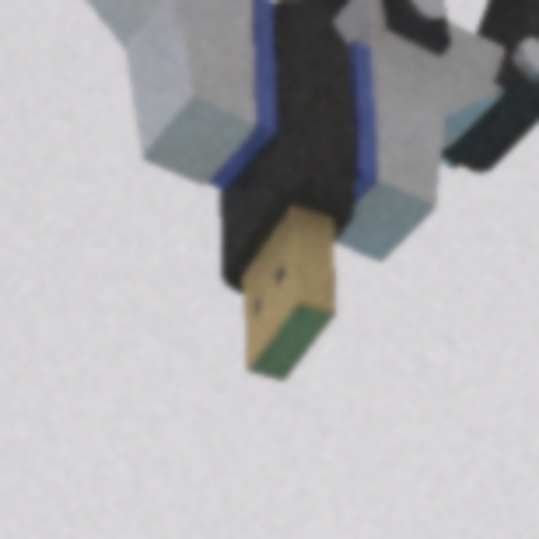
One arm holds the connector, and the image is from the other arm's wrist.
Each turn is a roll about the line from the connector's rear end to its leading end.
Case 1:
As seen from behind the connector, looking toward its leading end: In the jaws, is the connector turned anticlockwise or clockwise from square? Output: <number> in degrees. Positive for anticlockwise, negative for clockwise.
-7
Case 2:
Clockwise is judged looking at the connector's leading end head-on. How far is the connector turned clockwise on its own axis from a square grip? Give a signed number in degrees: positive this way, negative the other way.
-7
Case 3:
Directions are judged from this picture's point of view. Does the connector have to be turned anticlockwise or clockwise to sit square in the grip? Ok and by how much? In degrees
7° clockwise
